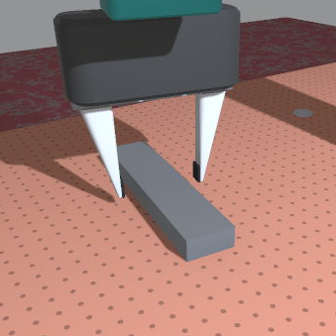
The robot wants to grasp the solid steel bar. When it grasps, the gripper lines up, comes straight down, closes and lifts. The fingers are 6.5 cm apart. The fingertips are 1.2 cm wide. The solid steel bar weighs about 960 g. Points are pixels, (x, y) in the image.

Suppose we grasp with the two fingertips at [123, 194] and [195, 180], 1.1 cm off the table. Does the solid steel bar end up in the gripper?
Yes.
